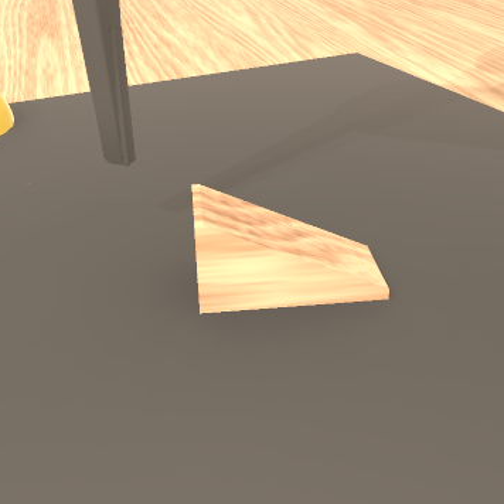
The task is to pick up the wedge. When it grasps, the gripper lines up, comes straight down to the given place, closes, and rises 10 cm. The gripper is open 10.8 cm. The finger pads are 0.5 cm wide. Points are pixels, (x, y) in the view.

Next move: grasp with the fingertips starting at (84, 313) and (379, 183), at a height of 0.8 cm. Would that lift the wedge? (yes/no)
no
